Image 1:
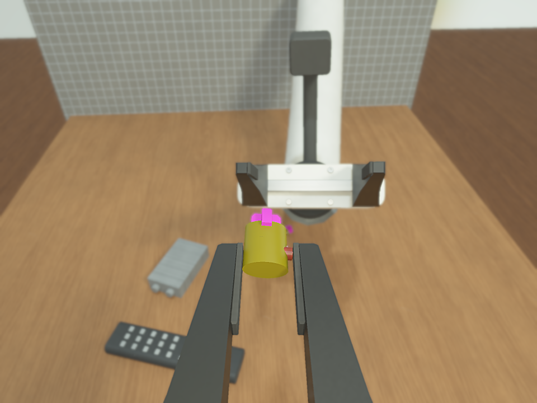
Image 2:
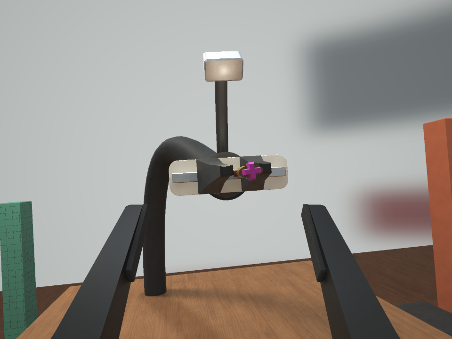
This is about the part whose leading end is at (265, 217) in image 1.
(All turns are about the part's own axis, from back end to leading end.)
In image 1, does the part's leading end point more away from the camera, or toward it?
away
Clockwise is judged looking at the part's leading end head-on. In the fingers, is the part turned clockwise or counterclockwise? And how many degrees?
counterclockwise, 5°
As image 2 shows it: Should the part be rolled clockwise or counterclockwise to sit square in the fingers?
clockwise
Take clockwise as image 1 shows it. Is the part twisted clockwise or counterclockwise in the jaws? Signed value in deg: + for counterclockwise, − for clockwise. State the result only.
-5
